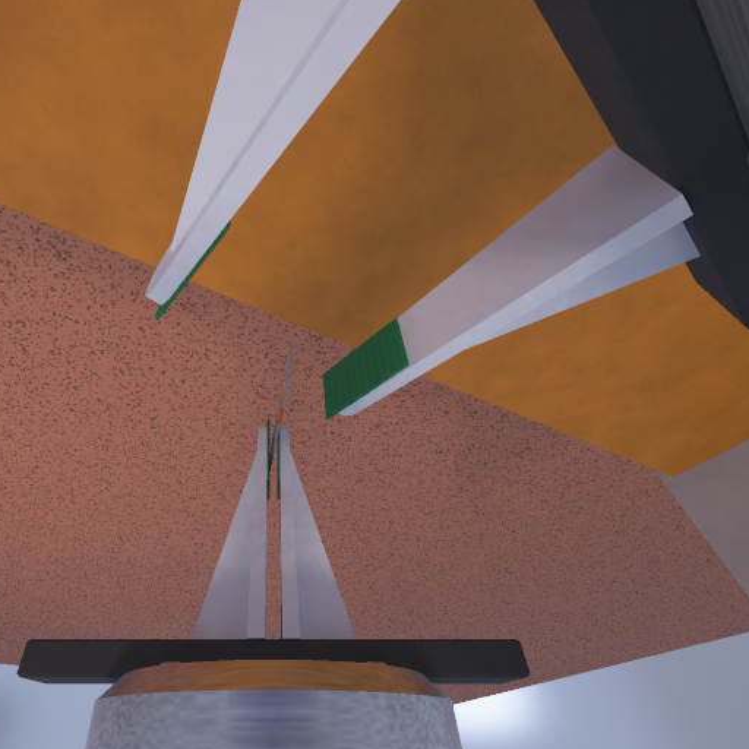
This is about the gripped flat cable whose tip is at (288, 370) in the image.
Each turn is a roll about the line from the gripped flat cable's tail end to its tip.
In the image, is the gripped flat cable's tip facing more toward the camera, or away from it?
toward
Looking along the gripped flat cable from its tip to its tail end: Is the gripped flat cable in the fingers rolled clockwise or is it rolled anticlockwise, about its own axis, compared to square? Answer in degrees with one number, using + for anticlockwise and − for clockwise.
-7
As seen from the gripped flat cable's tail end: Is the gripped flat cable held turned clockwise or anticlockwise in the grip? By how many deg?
anticlockwise, 7°
